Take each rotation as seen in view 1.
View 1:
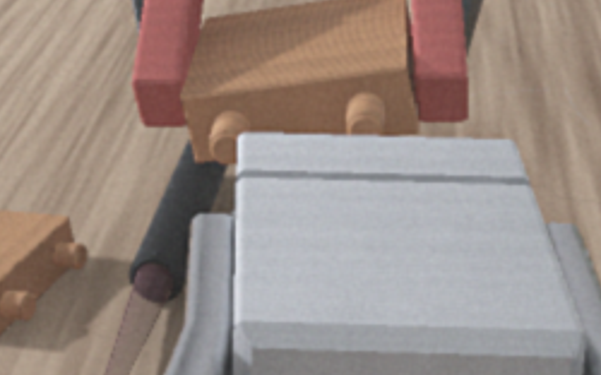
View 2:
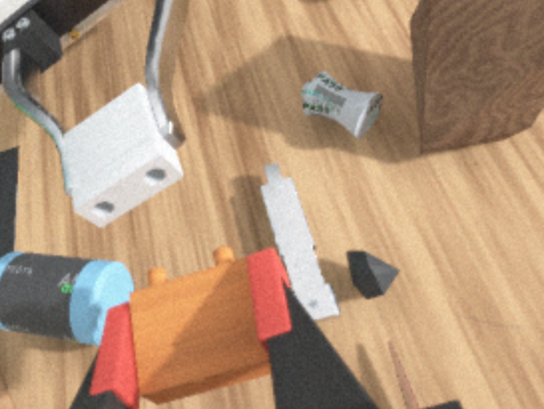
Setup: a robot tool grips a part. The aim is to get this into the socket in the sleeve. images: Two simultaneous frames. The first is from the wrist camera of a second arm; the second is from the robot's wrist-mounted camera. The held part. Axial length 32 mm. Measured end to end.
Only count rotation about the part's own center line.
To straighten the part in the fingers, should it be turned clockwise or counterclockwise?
Clockwise
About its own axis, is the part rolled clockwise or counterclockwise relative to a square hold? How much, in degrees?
7.2° counterclockwise
